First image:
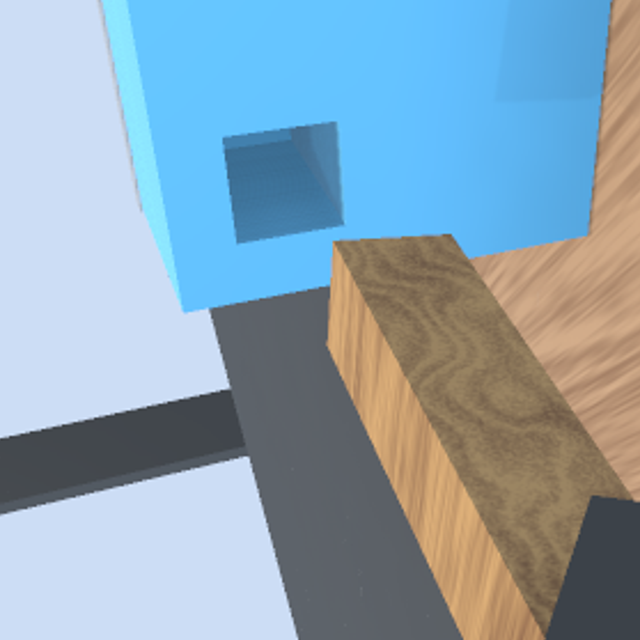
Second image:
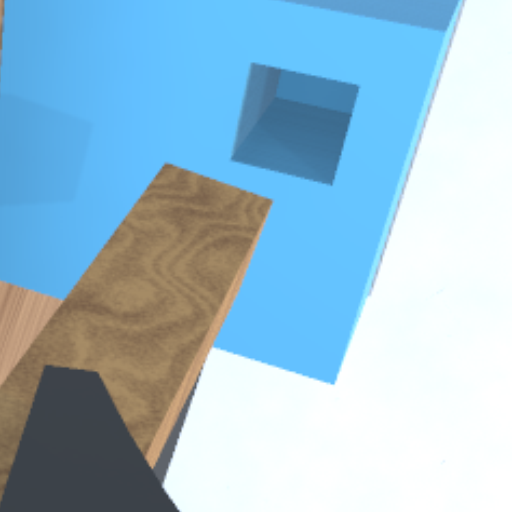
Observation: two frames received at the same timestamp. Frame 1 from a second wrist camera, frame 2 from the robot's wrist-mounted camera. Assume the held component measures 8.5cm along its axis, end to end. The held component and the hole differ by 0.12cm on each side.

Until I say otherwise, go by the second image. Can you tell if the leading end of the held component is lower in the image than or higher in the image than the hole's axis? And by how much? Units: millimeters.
2.4 mm lower
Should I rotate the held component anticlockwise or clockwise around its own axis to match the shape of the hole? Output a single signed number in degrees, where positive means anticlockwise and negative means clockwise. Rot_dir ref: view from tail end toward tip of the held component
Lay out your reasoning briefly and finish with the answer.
Across its tip, its midline runs from (156, 209) to (252, 244)
Matched to the hole, that would run from (155, 214) to (253, 239)
So it's rolled about 7° clockwise
Answer: 7
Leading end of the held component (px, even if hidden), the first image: (387, 288)
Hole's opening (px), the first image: (287, 183)
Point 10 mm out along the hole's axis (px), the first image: (304, 211)
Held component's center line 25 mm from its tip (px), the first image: (446, 393)
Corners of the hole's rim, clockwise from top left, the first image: (222, 137), (339, 120), (346, 225), (236, 244)
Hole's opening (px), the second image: (291, 124)
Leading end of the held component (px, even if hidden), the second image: (203, 226)
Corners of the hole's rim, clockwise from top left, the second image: (249, 62), (360, 85), (332, 185), (229, 160)
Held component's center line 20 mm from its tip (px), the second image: (166, 289)
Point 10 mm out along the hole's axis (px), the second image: (278, 145)
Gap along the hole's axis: 39.3 mm
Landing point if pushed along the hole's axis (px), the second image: (267, 133)
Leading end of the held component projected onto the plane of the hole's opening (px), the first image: (307, 165)
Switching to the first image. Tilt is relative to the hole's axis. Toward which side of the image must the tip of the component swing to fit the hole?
Left
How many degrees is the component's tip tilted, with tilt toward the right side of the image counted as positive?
2°
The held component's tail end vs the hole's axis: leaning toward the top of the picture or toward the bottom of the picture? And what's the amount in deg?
0°
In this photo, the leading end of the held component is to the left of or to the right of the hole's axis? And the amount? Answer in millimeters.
3.8 mm right
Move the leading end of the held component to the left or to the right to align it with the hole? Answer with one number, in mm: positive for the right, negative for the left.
-3.8
